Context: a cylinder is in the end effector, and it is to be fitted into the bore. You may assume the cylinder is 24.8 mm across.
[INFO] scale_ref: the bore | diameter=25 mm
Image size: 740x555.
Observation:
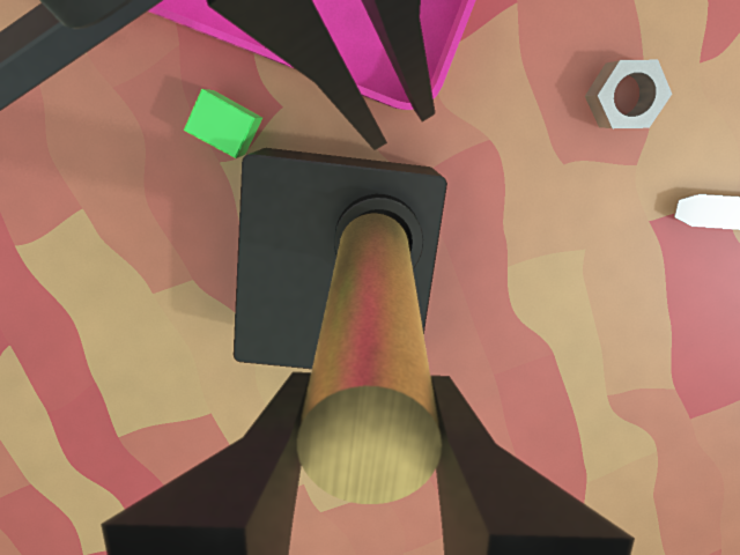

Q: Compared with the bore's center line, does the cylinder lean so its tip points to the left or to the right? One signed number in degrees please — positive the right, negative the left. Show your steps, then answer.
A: Tip at (374, 246)
50 mm back along its center line: (372, 302)
If it were straight, that would be at (377, 290)
The difference has a component of 4.9 px to the left
At about 3.62 px/mm, that's 4.9 / 3.62 = 1.4 mm
Its back end leans asin(1.4 / 50) = 2° that way, so its tip points to the right
So: 2
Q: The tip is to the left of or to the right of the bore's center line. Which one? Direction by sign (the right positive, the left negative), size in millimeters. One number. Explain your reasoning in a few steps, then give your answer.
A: Tip at (374, 246), bore at (378, 242)
Gap along the axis ≈ 3.0 mm
Pushed straight in, it lands at (373, 244)
Its miss has a component of 4.8 px to the left
Scale that way ≈ 2.72 px/mm
Offset = 4.8 / 2.72 = 1.8 mm
So: -1.8
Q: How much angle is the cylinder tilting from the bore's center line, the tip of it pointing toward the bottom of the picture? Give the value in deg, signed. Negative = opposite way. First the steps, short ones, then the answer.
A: Tip at (374, 246)
50 mm back along its center line: (372, 302)
If it were straight, that would be at (377, 290)
The difference has a component of 11.9 px toward the bottom of the picture
At about 3.43 px/mm, that's 11.9 / 3.43 = 3.5 mm
Its back end leans asin(3.5 / 50) = 4° that way, so its tip points toward the top of the picture
So: -4
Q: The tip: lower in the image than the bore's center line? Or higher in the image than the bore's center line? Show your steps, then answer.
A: Tip at (374, 246), bore at (378, 242)
Gap along the axis ≈ 3.0 mm
Pushed straight in, it lands at (373, 244)
Its miss has a component of 1.8 px toward the bottom of the picture
Scale that way ≈ 2.65 px/mm
Offset = 1.8 / 2.65 = 0.7 mm
So: Lower
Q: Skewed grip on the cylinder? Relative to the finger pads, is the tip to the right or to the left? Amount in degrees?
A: 0 degrees
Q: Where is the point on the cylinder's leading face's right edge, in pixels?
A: (408, 246)
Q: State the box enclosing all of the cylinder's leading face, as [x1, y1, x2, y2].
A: [339, 213, 408, 278]
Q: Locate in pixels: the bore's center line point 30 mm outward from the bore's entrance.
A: (381, 265)
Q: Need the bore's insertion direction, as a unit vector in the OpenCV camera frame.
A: [-0.01, -0.30, 0.96]
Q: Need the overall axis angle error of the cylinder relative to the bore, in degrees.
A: 4
